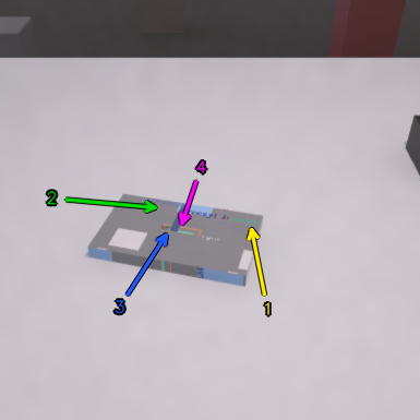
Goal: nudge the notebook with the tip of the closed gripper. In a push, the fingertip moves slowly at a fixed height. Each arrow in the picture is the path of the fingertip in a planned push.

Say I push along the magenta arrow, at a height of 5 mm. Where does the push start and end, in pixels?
From (196, 181) to (182, 223)

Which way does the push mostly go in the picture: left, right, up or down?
down

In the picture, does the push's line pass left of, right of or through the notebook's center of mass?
Through it

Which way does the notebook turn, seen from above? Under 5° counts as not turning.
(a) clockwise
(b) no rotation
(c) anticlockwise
b
